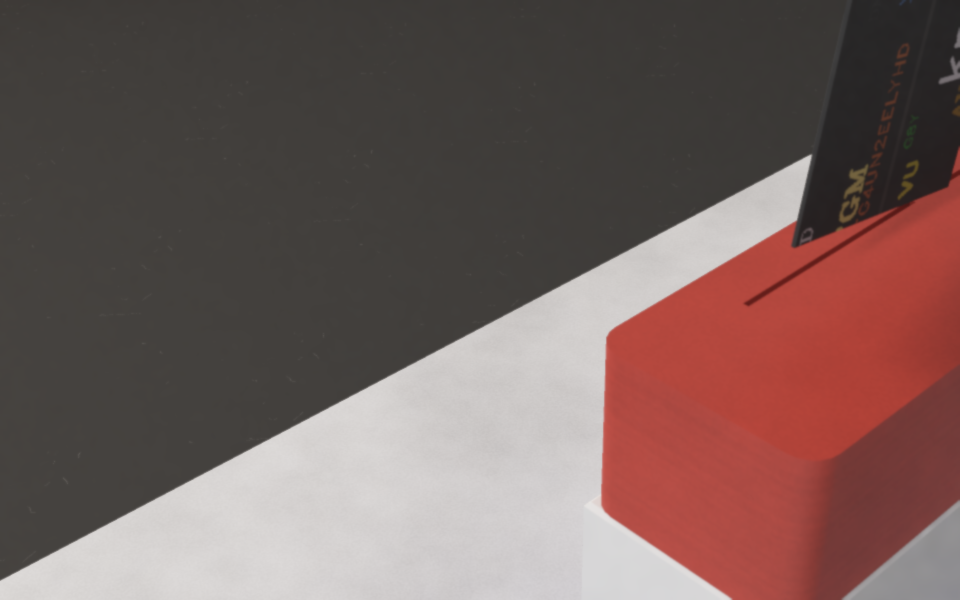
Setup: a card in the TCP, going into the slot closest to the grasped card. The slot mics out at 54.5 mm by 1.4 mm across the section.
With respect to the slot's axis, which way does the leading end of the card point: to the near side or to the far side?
Near side

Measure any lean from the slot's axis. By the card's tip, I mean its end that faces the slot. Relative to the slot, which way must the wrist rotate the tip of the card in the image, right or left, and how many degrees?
Right, 5.3 degrees

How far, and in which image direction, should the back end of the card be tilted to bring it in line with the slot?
5.3° to the left

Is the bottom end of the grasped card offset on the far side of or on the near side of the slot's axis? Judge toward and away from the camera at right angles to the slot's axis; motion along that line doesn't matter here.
Near side

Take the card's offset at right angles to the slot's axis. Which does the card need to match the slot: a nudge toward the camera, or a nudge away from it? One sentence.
It needs a nudge away from the camera.

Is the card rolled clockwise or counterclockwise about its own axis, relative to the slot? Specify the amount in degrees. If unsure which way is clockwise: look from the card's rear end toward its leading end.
Counterclockwise, 1.4°

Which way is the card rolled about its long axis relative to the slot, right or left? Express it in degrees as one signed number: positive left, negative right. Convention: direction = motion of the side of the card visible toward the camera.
-1.4
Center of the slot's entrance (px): (833, 250)
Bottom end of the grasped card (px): (874, 215)
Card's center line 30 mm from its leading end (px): (913, 63)
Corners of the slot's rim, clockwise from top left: (745, 301), (907, 201), (913, 203), (751, 304)
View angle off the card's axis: 68.9°
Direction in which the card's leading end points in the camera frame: [-0.11, 0.88, 0.46]
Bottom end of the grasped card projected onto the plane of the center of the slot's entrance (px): (866, 266)
